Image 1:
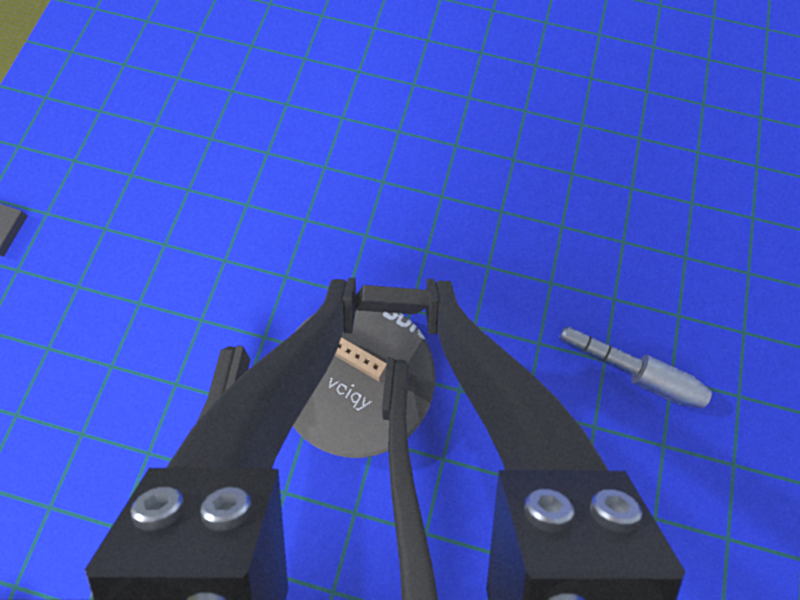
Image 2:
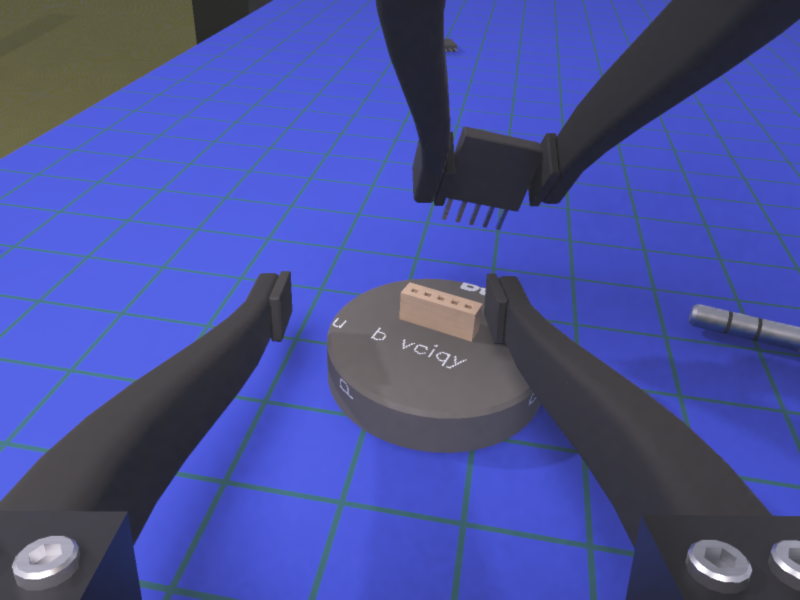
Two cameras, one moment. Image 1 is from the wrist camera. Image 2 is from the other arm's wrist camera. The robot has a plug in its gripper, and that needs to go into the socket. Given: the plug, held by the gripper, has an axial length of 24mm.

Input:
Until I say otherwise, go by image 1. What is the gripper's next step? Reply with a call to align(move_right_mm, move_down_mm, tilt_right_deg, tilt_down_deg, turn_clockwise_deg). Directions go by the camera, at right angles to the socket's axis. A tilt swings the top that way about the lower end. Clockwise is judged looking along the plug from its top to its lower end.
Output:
align(-7.9, 12.1, -11, -7, 29)
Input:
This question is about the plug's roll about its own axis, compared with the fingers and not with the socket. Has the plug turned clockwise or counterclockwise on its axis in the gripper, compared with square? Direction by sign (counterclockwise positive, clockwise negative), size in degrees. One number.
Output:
-2
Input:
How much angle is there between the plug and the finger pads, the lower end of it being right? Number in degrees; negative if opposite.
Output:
-11
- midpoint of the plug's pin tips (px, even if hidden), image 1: (381, 309)
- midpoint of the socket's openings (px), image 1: (357, 356)
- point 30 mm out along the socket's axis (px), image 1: (351, 334)
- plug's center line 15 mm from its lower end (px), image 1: (390, 300)
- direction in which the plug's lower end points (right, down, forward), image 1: [-0.21, 0.18, 0.96]
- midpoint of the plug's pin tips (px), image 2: (470, 223)
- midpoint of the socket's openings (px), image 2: (441, 298)
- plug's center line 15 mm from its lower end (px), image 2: (491, 171)
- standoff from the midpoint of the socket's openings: 13.7 mm
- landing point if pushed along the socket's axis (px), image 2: (465, 271)
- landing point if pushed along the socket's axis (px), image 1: (381, 320)
